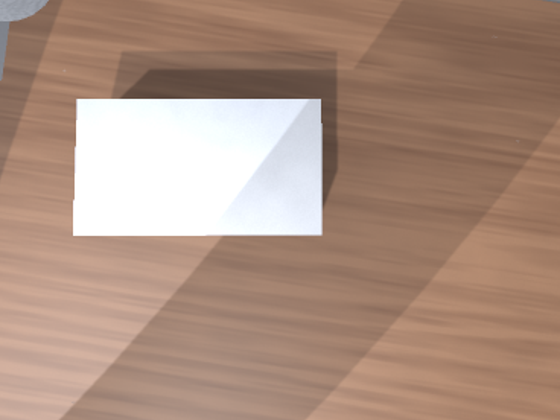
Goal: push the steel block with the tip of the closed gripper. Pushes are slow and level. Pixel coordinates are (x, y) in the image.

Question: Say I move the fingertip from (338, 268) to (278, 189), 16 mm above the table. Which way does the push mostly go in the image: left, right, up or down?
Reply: up

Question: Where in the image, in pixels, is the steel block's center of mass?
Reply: (205, 166)

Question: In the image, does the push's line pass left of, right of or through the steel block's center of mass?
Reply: Right of it

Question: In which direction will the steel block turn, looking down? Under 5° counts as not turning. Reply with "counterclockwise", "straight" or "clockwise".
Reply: counterclockwise
